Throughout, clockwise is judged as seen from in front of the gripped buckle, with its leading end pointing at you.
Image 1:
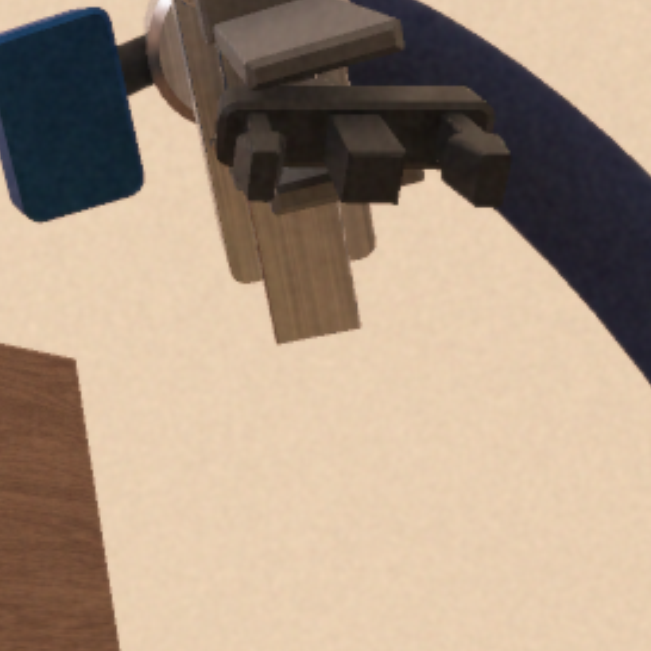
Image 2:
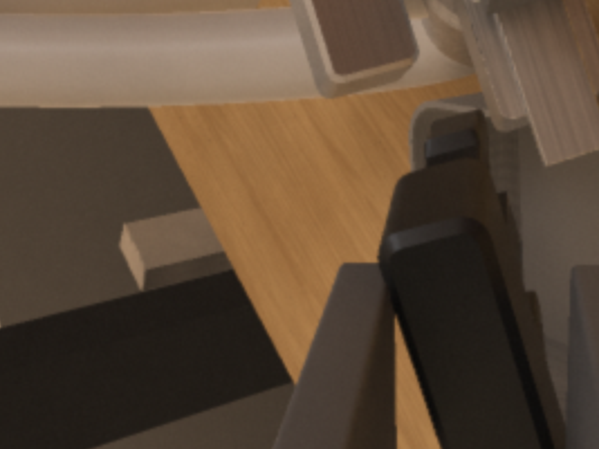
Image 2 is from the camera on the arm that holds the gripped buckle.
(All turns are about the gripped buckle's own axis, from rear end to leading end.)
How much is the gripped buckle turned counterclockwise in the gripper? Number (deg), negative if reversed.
-16.2
